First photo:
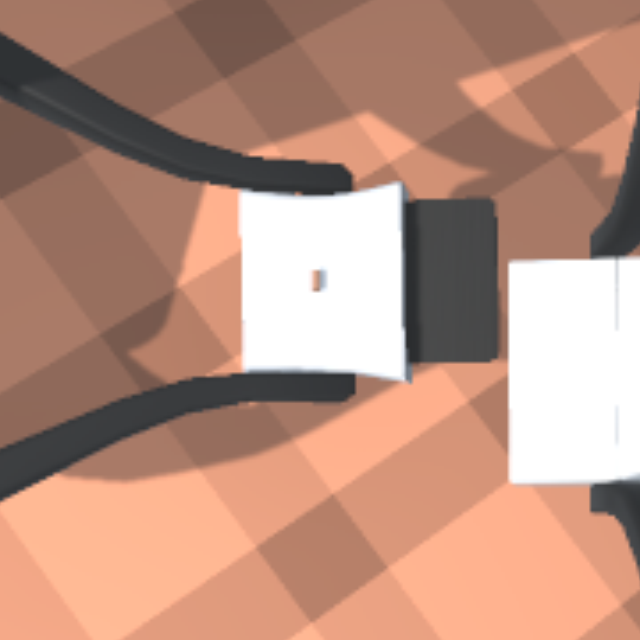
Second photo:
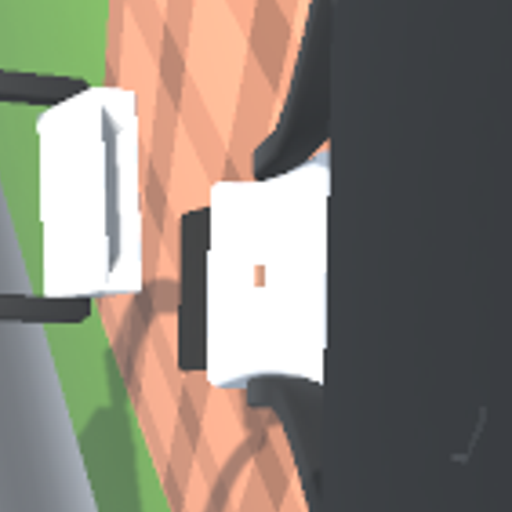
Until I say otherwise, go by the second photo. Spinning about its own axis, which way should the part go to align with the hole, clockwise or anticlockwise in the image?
It should go anticlockwise.

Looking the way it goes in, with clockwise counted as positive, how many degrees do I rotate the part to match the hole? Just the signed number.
-4

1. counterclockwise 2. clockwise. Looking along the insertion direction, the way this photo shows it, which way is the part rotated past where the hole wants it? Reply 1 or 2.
2

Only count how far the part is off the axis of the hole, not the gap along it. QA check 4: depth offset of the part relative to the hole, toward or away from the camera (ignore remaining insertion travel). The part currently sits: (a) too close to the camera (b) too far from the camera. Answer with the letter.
b

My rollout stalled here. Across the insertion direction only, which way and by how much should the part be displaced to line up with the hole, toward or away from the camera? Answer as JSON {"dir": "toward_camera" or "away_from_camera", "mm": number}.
{"dir": "toward_camera", "mm": 7.7}

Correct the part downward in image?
No
